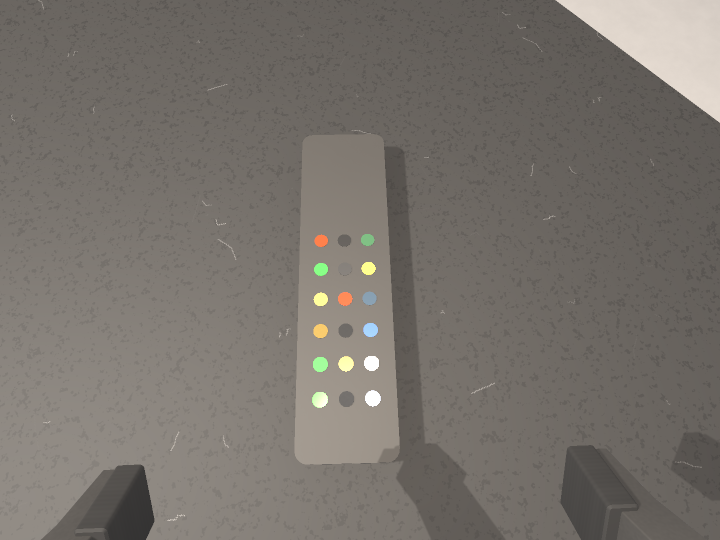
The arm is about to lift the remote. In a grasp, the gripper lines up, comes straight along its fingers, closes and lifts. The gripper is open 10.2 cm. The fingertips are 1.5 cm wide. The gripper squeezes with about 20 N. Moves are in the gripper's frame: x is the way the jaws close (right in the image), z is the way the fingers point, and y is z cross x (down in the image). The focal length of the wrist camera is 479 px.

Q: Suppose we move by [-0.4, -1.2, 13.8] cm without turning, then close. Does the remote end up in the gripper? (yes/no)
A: yes

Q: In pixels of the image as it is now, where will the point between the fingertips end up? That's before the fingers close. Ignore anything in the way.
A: [342, 269]

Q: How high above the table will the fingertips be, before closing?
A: 1.4 cm

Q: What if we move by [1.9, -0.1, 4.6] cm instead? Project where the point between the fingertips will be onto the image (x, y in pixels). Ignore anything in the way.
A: [410, 380]
